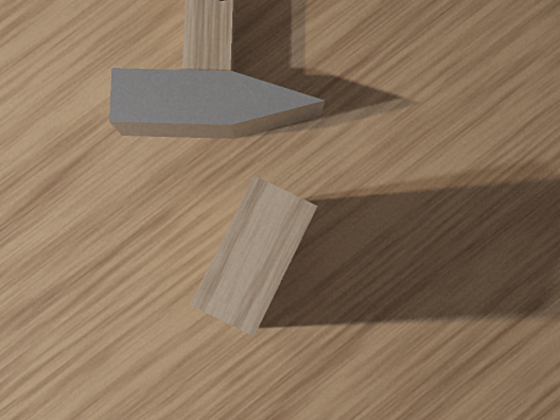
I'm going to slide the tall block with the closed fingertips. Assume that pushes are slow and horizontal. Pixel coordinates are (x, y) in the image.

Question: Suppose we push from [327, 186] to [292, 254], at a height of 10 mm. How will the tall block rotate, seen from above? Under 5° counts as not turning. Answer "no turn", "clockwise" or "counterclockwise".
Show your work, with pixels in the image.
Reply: In the image, it goes mostly down.
The center of mass is at [256, 261]. Projected to the push's height, it's at [257, 265].
The push's line passes right of the center of mass.
Pushing down, right of the center of mass, turns it clockwise.
Answer: clockwise
